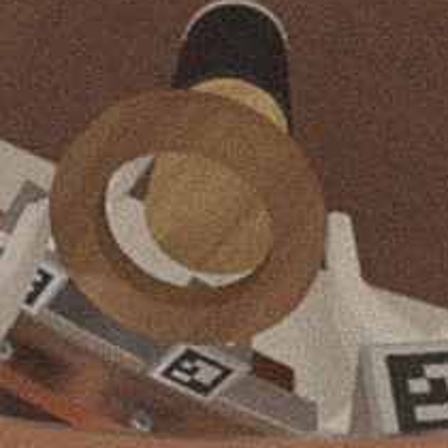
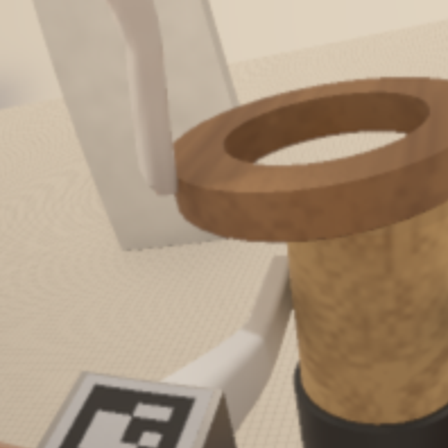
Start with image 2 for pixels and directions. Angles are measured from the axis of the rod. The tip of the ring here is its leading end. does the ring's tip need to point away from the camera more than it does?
yes

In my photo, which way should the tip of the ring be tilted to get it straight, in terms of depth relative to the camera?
Away from the camera

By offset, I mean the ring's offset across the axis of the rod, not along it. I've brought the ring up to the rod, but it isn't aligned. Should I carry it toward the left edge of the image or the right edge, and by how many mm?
The right edge, 5 mm

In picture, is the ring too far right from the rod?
No

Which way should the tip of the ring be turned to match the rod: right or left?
Left

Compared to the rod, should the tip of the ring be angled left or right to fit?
Left.
